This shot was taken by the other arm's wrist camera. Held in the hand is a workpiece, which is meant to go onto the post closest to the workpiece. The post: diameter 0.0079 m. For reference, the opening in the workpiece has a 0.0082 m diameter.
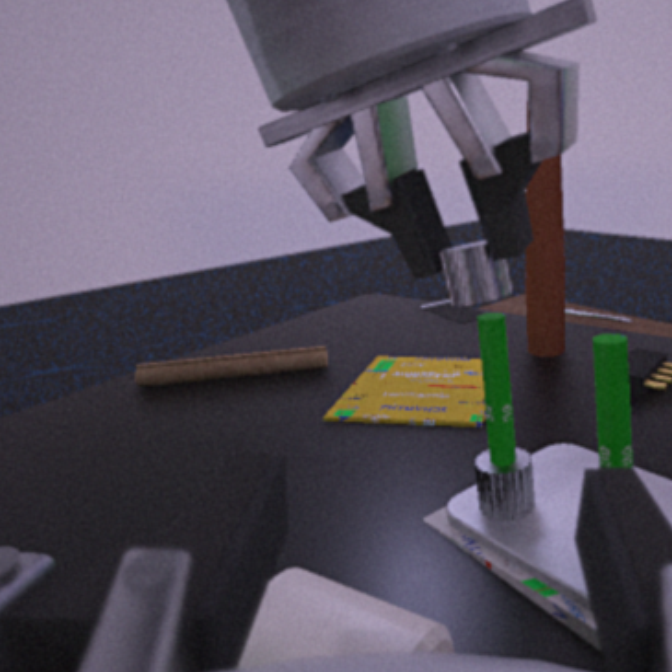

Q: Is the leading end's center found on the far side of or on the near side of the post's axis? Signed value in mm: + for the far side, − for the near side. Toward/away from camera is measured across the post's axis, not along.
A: -4.9
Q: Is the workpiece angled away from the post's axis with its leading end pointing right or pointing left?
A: right
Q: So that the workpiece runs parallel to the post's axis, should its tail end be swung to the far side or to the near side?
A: near side
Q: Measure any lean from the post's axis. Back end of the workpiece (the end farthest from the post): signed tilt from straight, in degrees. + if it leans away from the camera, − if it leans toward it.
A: 4°
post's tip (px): [491, 316]
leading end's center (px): [482, 298]
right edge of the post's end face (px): [504, 314]
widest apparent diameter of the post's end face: 28 px
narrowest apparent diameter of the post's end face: 7 px
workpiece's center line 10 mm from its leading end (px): [474, 262]
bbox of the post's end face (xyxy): [477, 312, 504, 319]
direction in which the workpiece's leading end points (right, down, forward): [0.21, 0.97, 0.11]
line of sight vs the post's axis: 76 deg
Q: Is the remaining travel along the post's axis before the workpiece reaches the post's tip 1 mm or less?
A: no
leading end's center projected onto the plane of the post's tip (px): [484, 321]
